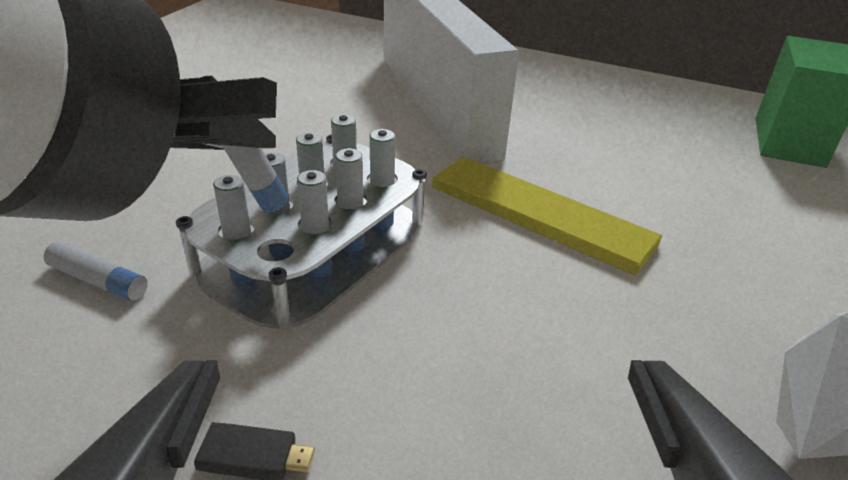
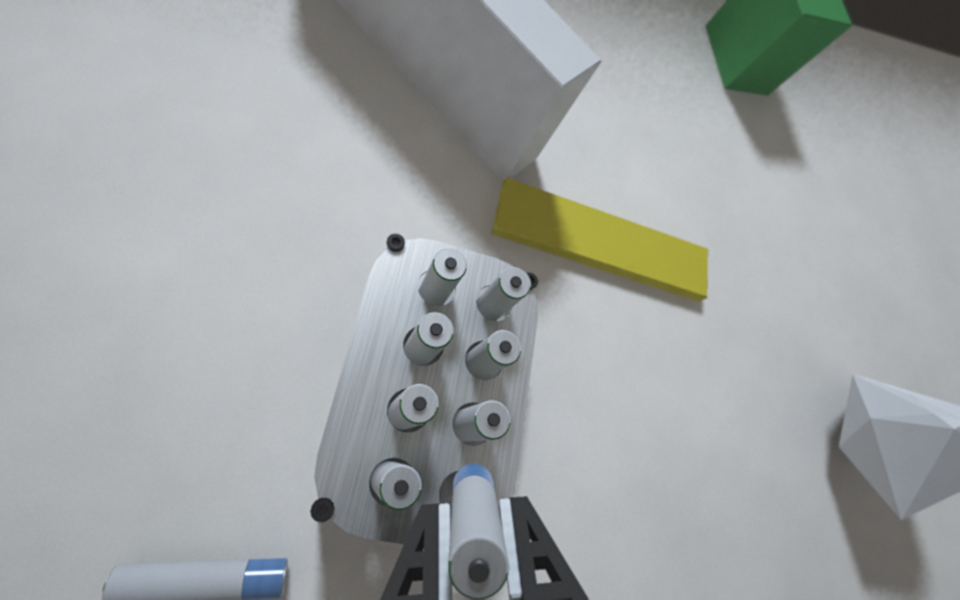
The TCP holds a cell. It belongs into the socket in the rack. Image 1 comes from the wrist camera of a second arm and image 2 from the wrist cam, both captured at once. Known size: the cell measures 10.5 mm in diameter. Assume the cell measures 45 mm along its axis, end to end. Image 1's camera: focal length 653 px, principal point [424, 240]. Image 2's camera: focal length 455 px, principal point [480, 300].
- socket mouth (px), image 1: [275, 249]
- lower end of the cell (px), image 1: [275, 202]
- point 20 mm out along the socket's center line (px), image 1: [269, 204]
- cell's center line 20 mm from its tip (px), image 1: [248, 158]
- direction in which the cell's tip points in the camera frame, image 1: [0.28, 0.68, 0.67]
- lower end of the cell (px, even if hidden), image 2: [473, 483]
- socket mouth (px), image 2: [460, 494]
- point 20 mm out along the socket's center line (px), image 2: [478, 501]
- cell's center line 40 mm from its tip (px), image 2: [478, 557]
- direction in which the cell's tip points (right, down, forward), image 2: [-0.04, 0.07, 1.00]
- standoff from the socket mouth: 18 mm
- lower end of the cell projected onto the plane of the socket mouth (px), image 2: [457, 479]
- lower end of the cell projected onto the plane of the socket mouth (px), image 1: [279, 243]

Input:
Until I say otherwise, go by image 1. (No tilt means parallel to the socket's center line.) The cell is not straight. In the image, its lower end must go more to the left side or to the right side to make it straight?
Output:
left

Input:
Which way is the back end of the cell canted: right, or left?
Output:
It's canted left.

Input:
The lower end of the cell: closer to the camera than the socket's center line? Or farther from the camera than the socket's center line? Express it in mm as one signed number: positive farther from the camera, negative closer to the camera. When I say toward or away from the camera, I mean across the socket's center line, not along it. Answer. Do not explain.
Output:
4

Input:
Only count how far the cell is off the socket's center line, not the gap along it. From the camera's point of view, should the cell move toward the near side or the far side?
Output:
Toward the near side.

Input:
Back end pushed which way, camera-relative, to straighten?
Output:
Away from the camera.

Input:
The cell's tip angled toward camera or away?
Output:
away

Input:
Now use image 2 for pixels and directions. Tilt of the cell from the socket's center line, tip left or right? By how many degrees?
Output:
right, 13°
